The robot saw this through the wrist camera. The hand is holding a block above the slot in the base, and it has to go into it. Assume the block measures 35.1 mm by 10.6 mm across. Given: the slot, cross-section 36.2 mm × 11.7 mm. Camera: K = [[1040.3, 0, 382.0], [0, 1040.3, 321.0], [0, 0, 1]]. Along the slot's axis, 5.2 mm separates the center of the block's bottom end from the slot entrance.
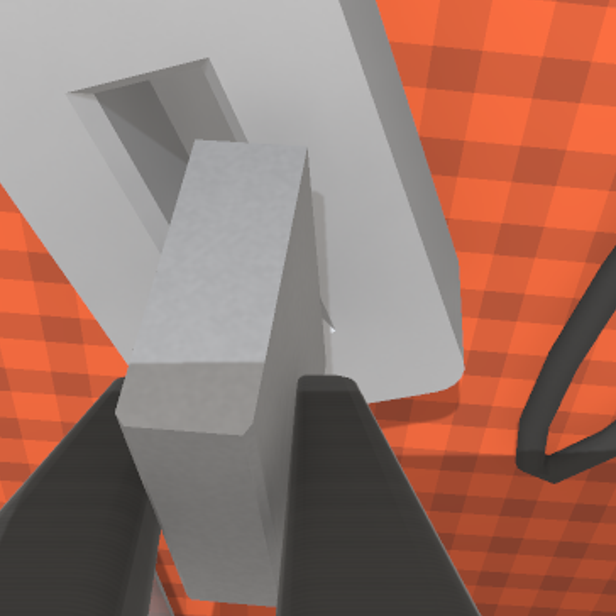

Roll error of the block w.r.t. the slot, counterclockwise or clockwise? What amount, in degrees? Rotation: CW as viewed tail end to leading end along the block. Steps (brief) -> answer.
Across its leading end, its midline runs from (227, 257) to (312, 262)
Matched to the slot, that would run from (230, 264) to (309, 255)
So it's rolled about 16° clockwise
Final answer: Clockwise, 16 degrees

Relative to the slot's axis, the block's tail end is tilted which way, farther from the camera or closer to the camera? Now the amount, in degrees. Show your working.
Leading end at (269, 260)
30 mm back along its center line: (216, 514)
If it were straight, that would be at (238, 496)
The difference has a component of 23.0 px farther from the camera
At about 6.27 px/mm, that's 23.0 / 6.27 = 3.7 mm
Its tail end leans asin(3.7 / 30) = 7° that way, so its leading end points closer to the camera
Final answer: Farther, 7 degrees

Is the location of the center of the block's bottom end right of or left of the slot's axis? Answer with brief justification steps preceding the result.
Leading end at (269, 260), slot at (214, 225)
Gap along the axis ≈ 5.2 mm
Pushed straight in, it lands at (273, 227)
Its miss has a component of 58.6 px right
Scale that way ≈ 9.17 px/mm
Offset = 58.6 / 9.17 = 6.4 mm
Final answer: Right
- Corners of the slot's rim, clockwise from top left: (89, 104), (198, 77), (317, 324), (227, 341)
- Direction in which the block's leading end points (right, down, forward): [0.09, -0.79, 0.60]
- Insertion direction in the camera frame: [0.02, -0.73, 0.69]
